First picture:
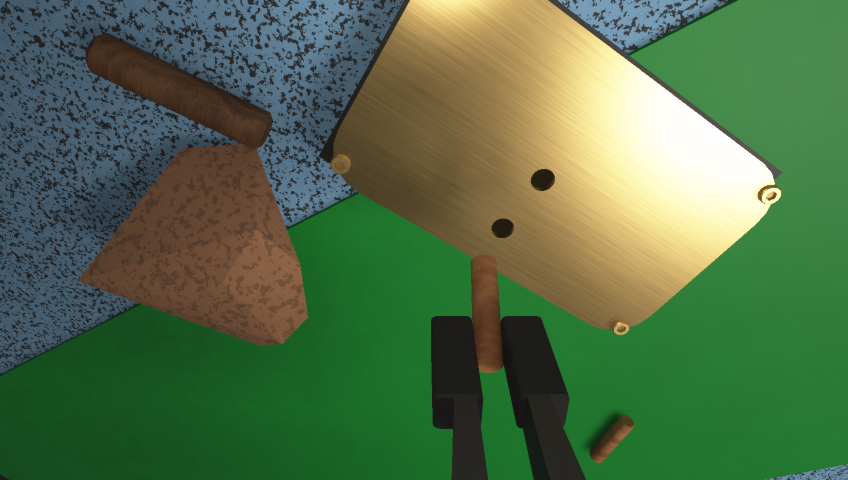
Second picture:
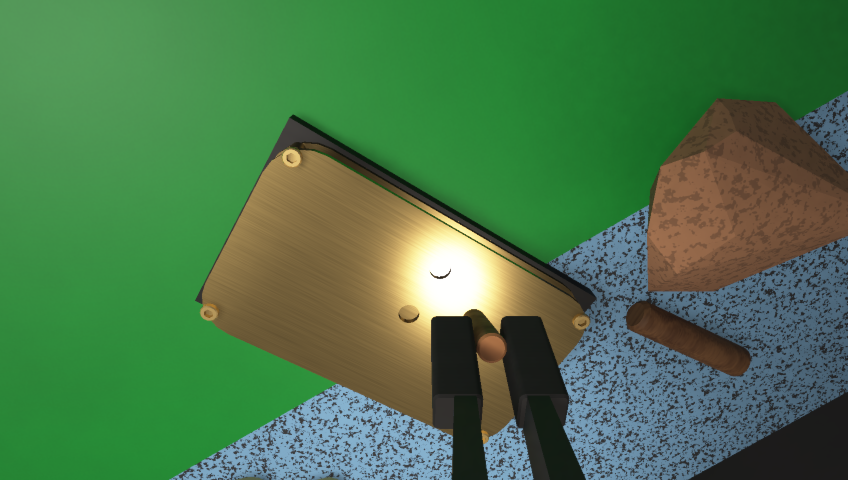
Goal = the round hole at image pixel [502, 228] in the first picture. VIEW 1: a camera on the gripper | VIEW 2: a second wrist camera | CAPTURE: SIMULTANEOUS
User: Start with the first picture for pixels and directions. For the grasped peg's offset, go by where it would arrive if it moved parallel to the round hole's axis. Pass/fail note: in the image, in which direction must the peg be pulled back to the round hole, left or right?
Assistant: Right

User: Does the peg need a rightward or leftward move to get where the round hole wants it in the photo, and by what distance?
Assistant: Rightward, 6.9 mm

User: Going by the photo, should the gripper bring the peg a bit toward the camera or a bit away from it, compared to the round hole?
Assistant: A bit away from the camera, 5.4 mm.

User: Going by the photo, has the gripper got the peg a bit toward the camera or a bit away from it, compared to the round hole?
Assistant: A bit toward the camera, 5.4 mm.

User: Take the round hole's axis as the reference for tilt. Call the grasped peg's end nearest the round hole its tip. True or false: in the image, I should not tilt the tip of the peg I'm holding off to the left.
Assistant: False

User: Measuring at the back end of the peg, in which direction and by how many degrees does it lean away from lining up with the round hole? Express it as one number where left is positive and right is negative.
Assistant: +4°

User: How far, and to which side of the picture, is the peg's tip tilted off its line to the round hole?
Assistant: 4° to the right

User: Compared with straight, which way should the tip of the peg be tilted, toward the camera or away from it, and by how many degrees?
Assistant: Away from the camera, 20°

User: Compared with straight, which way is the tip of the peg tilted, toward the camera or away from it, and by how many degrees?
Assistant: Toward the camera, 20°

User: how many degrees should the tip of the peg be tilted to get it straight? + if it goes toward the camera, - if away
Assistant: -20°
